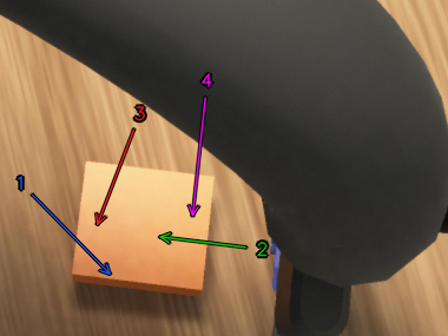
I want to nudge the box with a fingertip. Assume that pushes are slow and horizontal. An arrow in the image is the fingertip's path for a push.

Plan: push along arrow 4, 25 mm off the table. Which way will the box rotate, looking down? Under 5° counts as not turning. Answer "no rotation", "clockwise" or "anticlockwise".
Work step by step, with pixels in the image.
The push goes from (205, 97) to (192, 215).
In the image, it goes mostly down.
The center of mass is at (142, 229).
The push's line passes right of the center of mass.
Pushing down, right of the center of mass, turns it clockwise.
Answer: clockwise
